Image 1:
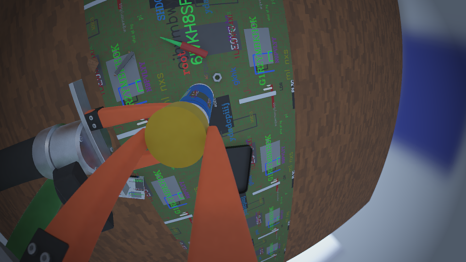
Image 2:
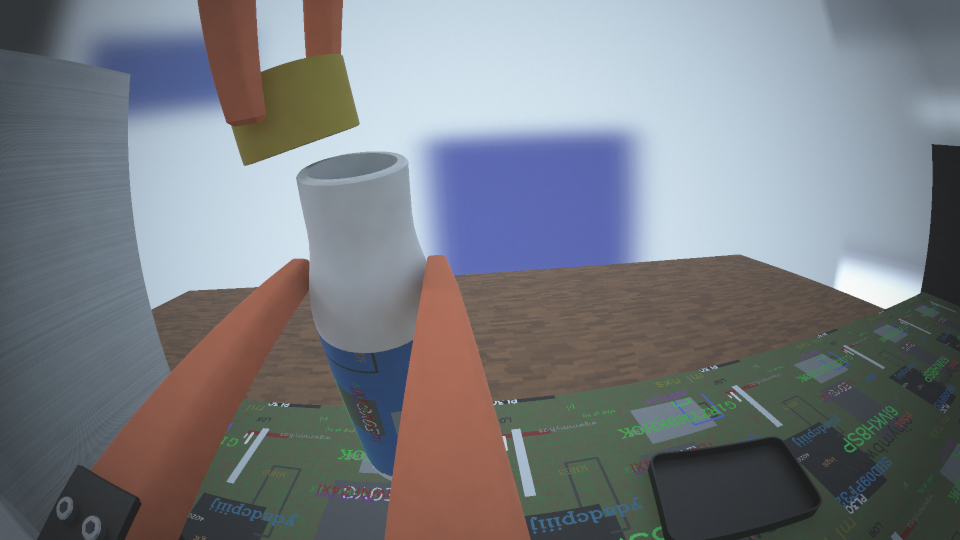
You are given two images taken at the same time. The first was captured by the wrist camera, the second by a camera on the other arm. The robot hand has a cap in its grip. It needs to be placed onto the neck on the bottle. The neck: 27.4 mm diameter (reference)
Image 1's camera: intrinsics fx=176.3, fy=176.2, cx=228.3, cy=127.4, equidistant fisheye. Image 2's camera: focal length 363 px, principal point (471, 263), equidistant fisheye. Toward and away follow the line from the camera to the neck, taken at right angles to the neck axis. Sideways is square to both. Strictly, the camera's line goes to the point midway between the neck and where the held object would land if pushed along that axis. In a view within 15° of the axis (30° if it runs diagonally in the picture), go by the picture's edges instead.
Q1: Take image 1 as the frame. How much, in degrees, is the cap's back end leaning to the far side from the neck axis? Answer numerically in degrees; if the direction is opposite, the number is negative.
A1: -10
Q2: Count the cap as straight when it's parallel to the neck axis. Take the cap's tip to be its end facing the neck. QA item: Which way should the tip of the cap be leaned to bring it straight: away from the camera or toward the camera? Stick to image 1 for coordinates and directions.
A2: The tip should be leaned 10° toward the camera.
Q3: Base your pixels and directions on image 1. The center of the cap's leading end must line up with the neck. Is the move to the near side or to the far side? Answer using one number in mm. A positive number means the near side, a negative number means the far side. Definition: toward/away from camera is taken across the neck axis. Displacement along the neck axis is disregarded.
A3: -18.5
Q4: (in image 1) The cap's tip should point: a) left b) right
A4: a
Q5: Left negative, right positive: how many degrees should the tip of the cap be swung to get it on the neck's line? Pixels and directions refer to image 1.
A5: -4°
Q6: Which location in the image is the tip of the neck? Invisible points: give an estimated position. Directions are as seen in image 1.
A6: (178, 147)
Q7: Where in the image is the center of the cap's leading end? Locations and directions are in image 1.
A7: (182, 128)
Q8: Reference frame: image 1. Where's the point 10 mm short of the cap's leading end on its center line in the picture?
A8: (178, 133)
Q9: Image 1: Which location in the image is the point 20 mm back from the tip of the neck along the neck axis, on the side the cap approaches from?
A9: (171, 166)
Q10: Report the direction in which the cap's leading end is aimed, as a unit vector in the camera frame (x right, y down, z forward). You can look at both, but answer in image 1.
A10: [-0.05, -0.27, 0.96]
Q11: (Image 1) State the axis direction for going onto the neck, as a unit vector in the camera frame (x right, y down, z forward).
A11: [-0.02, -0.45, 0.89]
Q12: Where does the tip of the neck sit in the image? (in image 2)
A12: (351, 164)
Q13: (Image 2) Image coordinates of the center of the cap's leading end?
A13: (301, 143)
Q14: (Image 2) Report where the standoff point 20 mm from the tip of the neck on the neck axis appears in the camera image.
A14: (343, 81)
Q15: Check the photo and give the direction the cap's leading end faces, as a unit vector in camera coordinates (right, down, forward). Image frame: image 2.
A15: [0.19, 0.86, 0.47]
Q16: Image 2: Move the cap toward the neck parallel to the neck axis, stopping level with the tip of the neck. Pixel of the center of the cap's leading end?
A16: (304, 160)
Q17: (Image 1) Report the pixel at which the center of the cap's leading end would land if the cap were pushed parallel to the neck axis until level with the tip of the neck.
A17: (183, 124)
